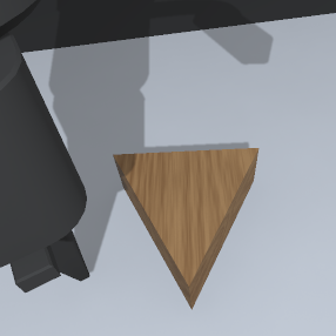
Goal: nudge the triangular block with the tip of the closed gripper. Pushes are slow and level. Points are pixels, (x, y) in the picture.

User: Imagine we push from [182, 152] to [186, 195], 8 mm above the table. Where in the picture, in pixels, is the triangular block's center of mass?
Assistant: [188, 204]

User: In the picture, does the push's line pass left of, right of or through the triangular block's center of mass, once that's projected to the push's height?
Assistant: Through it

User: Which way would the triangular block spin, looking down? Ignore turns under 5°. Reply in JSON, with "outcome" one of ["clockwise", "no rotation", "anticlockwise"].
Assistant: {"outcome": "no rotation"}
